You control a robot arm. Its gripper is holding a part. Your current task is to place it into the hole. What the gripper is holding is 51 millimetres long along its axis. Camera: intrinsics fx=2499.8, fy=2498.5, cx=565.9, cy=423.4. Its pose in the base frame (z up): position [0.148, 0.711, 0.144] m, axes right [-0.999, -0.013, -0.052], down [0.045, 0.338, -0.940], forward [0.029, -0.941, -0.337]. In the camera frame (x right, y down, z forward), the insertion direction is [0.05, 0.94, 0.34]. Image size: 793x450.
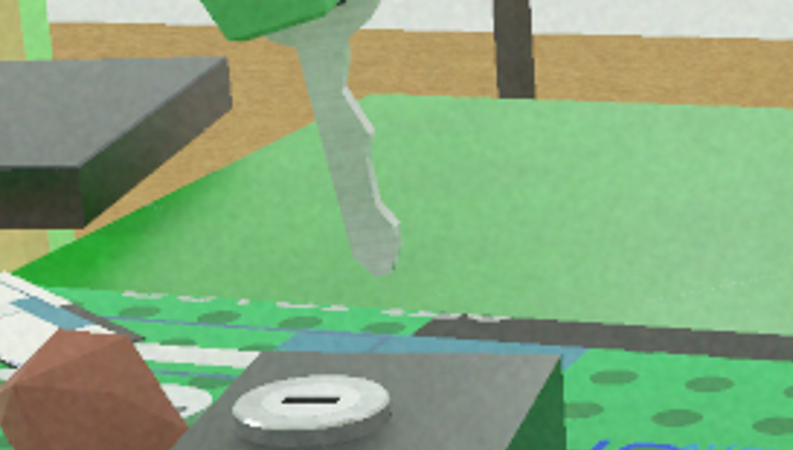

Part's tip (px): (385, 272)

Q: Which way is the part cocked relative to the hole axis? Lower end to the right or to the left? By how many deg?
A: Right, 9.8°

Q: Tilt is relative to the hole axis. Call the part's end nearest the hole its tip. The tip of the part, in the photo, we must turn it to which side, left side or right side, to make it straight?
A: left
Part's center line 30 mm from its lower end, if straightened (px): (366, 43)

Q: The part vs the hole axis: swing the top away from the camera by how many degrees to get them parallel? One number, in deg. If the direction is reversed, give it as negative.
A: +1.9

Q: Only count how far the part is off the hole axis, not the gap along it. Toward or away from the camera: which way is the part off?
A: Away from the camera

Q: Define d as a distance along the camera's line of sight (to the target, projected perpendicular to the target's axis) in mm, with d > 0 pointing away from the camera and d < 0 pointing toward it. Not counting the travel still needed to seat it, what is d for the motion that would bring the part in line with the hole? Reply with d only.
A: -8

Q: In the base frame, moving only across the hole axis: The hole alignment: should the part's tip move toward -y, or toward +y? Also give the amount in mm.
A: +y, 9 mm
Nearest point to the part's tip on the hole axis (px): (301, 295)

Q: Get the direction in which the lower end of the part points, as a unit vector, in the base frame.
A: [-0.17, -0.05, -0.98]
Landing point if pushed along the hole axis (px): (393, 374)

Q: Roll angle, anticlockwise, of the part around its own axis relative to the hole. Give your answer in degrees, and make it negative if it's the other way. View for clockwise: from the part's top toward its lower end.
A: -3.5

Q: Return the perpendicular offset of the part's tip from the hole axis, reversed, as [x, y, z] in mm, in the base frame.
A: [9.9, 9.0, 0.0]
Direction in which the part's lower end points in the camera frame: [0.22, 0.90, 0.38]

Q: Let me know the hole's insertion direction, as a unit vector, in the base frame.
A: [0.00, 0.00, -1.00]

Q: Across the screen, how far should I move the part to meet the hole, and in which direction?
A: 11 mm to the left
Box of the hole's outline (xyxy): [280, 396, 341, 404]
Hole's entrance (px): (311, 400)
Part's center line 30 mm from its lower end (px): (326, 51)
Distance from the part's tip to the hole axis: 13 mm
